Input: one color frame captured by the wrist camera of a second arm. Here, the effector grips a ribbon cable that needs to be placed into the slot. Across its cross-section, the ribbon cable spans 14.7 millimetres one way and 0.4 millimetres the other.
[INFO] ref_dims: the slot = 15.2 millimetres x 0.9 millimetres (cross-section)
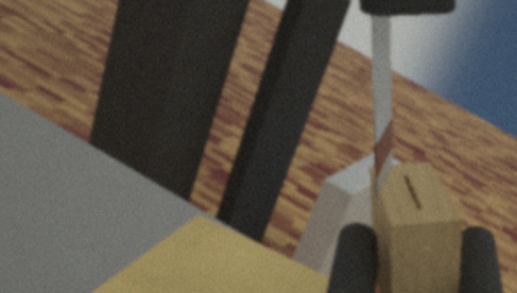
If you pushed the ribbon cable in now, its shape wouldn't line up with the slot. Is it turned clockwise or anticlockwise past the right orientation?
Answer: It's turned clockwise past it.
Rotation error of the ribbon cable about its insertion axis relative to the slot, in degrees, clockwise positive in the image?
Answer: +19.8
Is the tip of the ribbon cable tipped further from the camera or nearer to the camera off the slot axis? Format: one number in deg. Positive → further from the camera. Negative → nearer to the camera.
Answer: 0.0
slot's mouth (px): [412, 190]
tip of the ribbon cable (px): [384, 181]
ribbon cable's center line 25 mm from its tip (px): [381, 43]
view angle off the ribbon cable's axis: 66.3 degrees
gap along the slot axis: 2 mm
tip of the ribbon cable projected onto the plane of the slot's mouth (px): [384, 192]
